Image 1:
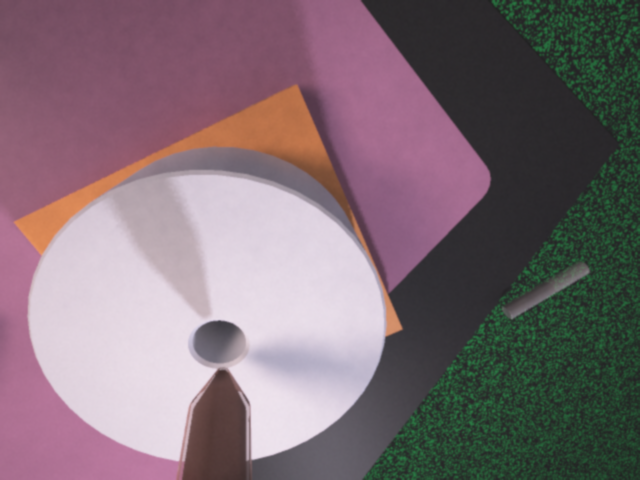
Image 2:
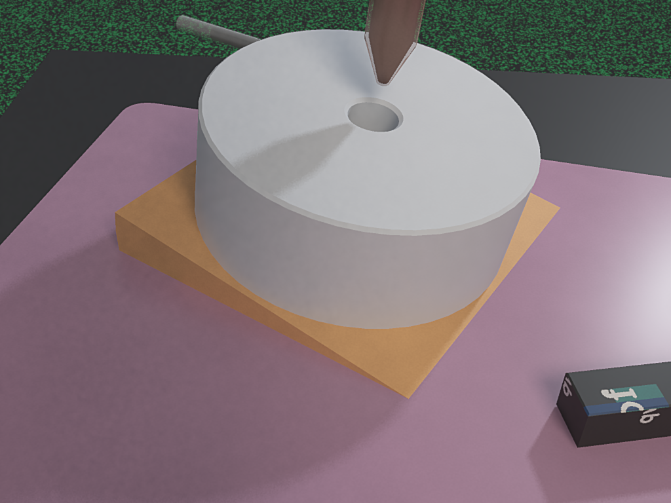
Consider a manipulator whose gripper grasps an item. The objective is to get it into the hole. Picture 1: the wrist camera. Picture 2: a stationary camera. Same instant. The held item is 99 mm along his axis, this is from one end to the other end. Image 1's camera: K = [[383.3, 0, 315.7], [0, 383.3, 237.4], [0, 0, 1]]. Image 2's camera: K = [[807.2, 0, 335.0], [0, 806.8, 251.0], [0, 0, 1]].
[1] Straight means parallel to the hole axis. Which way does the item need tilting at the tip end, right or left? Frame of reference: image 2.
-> Left
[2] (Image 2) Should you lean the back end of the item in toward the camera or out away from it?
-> toward
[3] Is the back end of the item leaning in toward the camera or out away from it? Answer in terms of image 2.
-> away
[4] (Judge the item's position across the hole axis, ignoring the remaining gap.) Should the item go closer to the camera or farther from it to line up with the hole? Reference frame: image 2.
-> Closer
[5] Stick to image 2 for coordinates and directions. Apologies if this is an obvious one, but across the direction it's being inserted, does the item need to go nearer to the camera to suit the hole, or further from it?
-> nearer
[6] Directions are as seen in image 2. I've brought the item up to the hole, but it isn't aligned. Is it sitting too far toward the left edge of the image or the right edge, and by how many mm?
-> The right edge, 1 mm
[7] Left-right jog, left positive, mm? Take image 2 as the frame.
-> 1 mm
